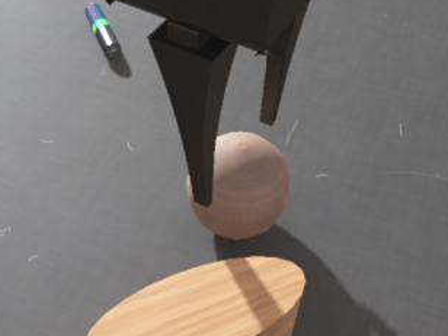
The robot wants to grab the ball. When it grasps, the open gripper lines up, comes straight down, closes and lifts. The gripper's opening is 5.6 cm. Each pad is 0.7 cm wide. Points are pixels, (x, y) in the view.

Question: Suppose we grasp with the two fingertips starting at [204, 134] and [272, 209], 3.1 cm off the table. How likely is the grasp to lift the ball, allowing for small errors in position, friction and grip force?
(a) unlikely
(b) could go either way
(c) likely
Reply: b
